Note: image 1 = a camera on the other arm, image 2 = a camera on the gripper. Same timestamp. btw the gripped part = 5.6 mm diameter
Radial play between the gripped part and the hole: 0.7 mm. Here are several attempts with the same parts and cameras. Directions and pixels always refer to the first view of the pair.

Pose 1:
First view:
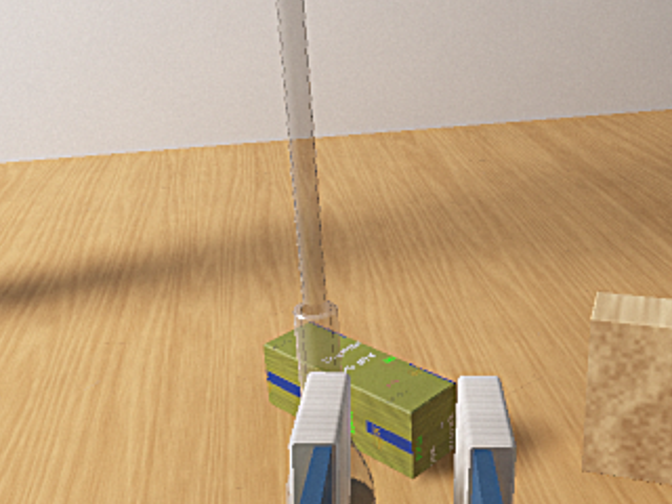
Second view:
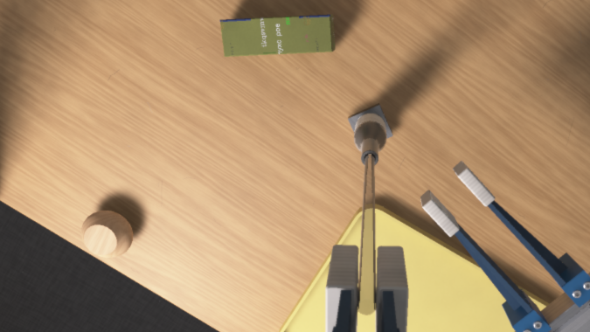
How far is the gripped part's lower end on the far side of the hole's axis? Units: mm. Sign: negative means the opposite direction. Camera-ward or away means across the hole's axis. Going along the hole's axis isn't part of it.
0.0

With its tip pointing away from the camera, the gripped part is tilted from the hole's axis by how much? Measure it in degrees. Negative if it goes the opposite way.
0.0

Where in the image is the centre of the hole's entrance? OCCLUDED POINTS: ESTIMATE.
(315, 308)

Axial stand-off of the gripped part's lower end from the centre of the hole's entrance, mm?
2.2 mm

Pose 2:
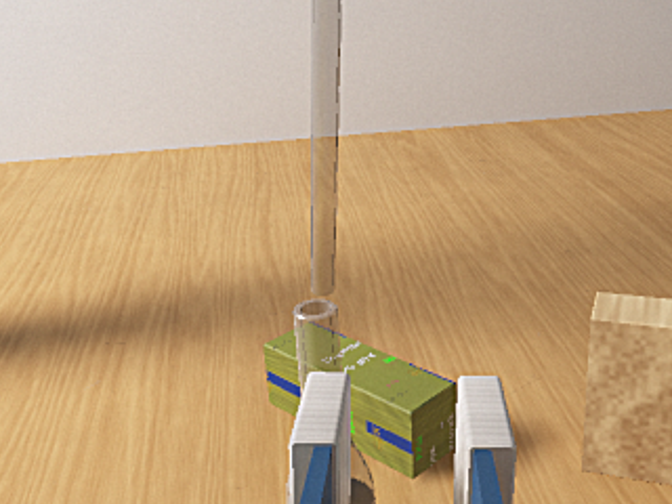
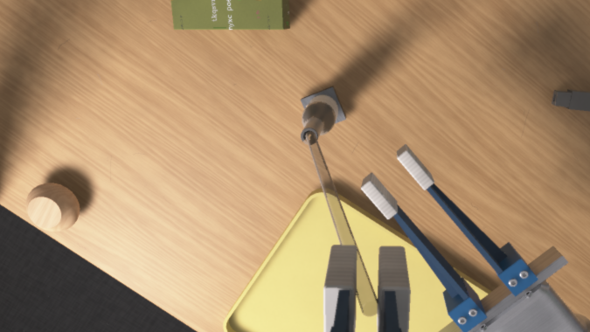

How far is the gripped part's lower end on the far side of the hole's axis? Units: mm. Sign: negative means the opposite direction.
0.0

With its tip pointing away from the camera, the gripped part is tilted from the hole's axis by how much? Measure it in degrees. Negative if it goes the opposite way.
13.5

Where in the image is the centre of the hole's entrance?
(315, 308)

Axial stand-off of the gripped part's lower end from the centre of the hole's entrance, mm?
4.9 mm
